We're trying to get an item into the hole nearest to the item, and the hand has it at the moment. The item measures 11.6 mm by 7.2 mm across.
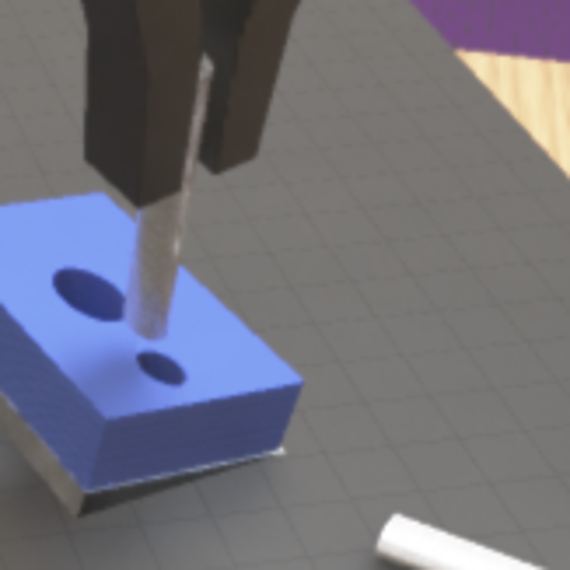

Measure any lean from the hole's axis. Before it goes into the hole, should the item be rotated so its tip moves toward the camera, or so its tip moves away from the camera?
It should be rotated so its tip moves toward the camera.

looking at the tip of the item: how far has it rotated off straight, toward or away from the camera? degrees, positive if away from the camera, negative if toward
+13°

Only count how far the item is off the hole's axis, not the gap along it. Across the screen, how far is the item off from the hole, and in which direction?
5.6 mm to the left

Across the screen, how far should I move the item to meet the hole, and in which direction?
5.6 mm to the right

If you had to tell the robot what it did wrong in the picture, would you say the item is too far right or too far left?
I'd say it's too far left.

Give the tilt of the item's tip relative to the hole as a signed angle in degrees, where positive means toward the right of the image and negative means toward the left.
+5°

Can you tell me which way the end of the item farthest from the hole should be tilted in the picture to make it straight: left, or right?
Right
